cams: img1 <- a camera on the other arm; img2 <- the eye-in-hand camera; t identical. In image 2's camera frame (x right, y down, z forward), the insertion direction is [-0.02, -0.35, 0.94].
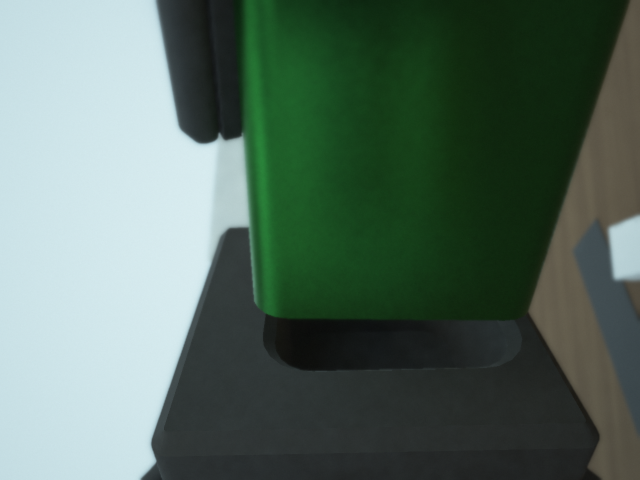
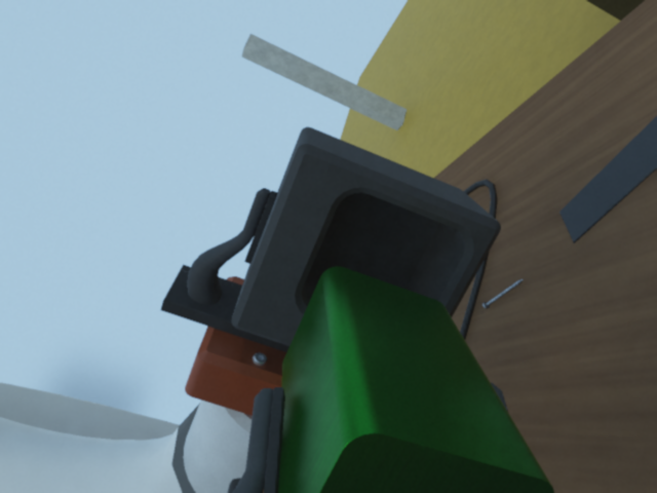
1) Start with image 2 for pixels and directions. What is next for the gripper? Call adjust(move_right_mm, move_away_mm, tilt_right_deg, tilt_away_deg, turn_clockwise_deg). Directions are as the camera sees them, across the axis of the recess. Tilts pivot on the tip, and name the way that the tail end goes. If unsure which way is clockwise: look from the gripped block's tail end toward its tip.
adjust(9.8, -9.1, -2, -2, 0)
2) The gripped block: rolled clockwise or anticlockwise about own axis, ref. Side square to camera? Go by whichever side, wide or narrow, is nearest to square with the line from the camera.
clockwise
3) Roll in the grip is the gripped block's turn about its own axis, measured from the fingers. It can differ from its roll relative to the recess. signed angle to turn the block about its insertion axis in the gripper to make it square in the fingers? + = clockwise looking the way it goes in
-25°
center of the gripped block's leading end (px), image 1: (379, 241)
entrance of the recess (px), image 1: (381, 284)
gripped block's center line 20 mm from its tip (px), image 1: (392, 114)
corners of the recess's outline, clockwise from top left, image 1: (285, 234), (457, 229), (521, 357), (270, 363)
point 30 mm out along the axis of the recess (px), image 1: (388, 140)
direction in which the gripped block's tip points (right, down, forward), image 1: [-0.01, 0.85, 0.52]
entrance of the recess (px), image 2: (383, 274)
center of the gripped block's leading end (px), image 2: (363, 340)
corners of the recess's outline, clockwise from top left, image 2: (347, 187), (475, 238), (414, 350), (294, 308)
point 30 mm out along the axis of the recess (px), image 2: (399, 325)
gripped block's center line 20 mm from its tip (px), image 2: (375, 387)
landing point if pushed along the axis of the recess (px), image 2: (357, 307)
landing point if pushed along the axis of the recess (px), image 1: (375, 330)
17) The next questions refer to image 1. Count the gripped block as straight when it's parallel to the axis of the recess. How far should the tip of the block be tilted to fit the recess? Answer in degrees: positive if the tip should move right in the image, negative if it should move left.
+3°
